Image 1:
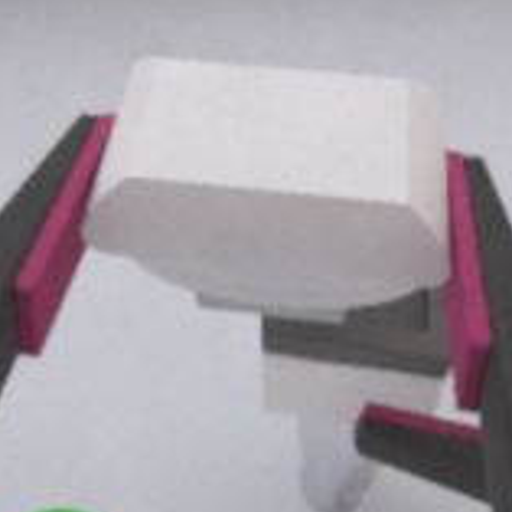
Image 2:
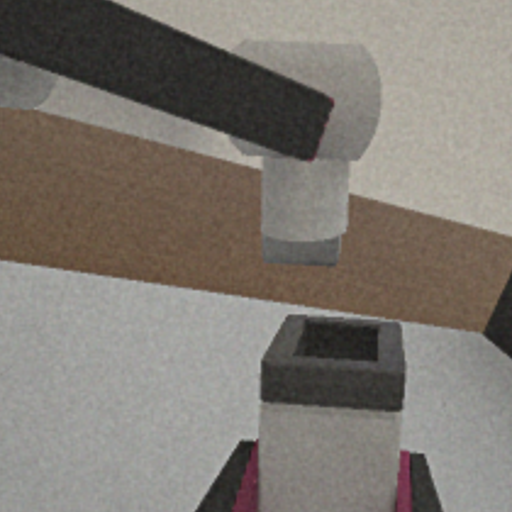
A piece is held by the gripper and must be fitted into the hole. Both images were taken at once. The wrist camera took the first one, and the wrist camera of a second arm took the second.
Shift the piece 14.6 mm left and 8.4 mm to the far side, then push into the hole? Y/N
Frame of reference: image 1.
No. That move goes the wrong way. Move the piece 14.6 mm right and 8.4 mm to the far side. Then guide it straight in.
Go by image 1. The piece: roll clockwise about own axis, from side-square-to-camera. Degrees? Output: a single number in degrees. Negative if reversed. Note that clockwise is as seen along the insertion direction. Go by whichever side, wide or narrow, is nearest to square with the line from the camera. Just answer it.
+7
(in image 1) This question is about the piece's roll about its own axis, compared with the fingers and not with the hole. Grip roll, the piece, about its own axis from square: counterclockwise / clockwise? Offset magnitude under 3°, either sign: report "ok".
ok
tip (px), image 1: (275, 274)
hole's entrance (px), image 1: (361, 278)
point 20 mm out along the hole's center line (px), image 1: (371, 214)
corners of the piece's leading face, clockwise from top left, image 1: (215, 230), (344, 243), (339, 323), (201, 308)
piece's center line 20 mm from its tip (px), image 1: (274, 204)
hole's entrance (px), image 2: (338, 338)
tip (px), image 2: (304, 256)
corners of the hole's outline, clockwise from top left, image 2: (306, 320), (378, 325), (378, 361), (291, 355)
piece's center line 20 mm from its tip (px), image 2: (308, 157)
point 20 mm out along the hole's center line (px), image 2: (344, 233)
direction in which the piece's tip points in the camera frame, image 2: [-0.05, 0.97, 0.24]
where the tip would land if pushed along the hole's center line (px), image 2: (302, 316)
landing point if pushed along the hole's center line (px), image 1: (273, 313)
